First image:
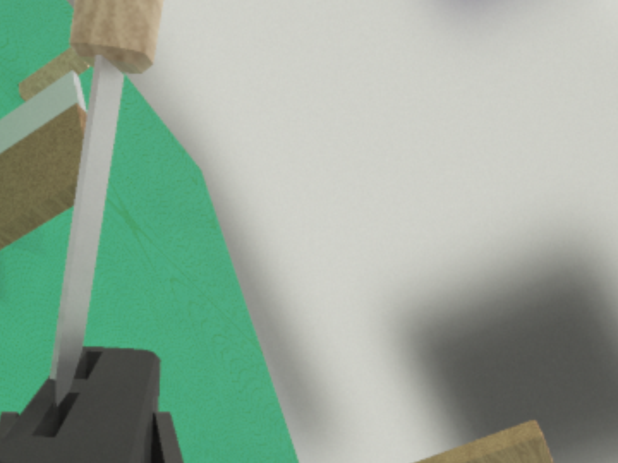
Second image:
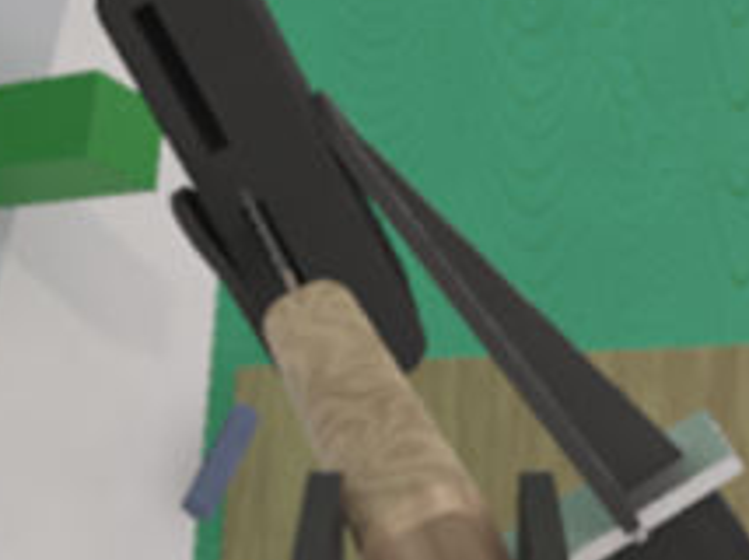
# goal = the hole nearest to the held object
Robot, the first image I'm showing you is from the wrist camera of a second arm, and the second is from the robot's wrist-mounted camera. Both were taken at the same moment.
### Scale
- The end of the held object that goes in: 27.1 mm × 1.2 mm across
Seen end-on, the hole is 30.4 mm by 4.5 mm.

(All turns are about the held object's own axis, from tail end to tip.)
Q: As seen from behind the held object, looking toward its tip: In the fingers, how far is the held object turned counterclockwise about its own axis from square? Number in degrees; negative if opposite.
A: 24
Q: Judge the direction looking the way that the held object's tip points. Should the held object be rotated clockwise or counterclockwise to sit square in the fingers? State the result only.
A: clockwise
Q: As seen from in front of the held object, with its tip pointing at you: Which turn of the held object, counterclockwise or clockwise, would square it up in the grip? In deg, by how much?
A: 24° counterclockwise
